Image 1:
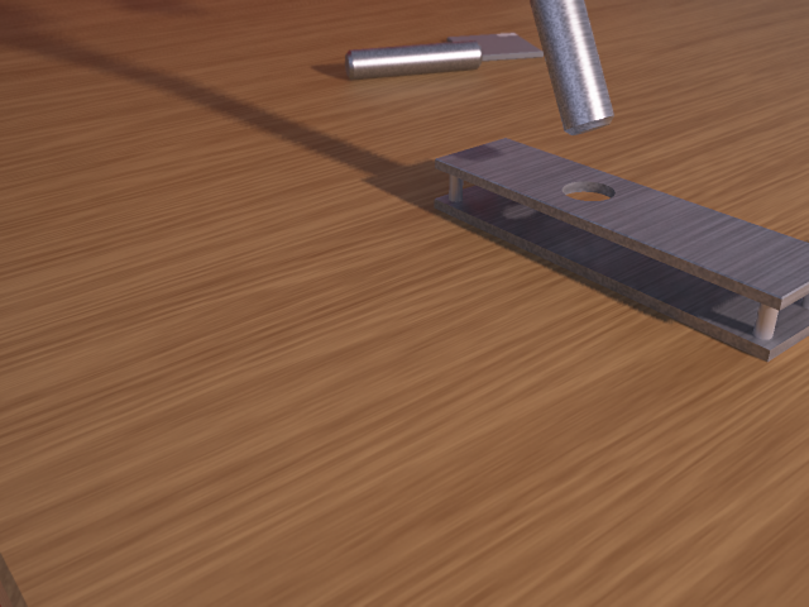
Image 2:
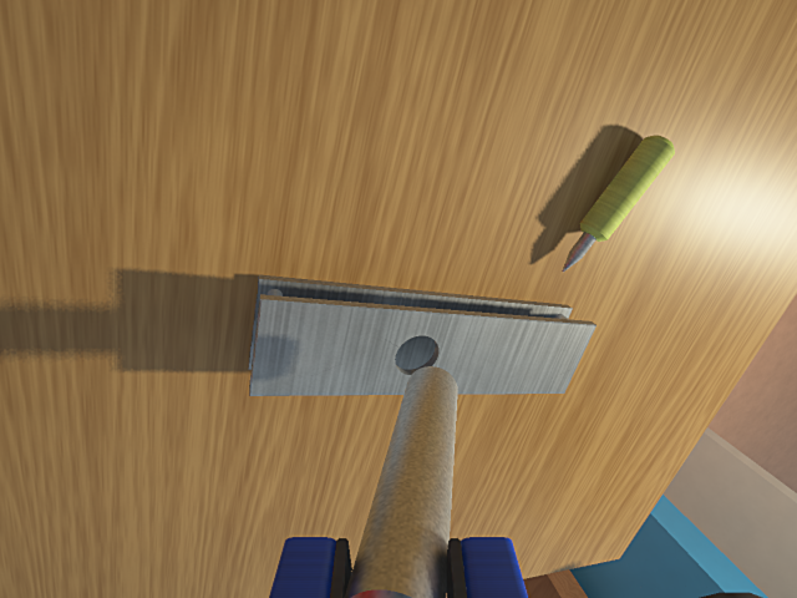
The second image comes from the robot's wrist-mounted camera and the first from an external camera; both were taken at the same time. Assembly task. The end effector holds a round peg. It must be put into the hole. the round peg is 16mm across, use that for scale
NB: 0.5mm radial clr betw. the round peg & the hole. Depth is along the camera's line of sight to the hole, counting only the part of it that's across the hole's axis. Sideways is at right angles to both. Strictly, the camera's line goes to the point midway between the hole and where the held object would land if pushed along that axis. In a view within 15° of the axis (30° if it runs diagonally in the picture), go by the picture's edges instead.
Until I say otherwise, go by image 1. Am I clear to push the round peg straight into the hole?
No. Swing the round peg's tail end 20.2 degrees right and 21.4 degrees toward the camera, pivoting on its tip. Move the round peg 1 mm right and 3 mm toward the camera. Then push it straight in.
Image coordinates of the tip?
[590, 129]
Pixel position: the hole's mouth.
[588, 191]
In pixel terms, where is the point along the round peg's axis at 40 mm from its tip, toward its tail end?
[557, 5]
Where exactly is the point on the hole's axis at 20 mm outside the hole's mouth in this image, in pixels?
[594, 131]
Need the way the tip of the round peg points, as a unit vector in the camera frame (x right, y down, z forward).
[0.27, 0.96, 0.07]
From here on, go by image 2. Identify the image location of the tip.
[432, 386]
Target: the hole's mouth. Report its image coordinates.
[417, 355]
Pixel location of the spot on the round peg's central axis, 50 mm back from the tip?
[411, 507]
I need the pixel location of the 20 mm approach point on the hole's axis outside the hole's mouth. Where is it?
[439, 390]
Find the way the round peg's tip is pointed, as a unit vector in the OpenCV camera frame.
[0.16, -0.30, 0.94]
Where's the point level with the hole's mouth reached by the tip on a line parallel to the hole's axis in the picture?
[411, 352]
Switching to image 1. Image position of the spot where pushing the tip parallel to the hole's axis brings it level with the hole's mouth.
[585, 187]
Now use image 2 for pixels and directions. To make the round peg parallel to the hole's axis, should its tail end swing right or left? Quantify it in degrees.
right, 19.3 degrees
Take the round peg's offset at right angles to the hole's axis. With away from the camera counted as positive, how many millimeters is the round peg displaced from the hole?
-3 mm
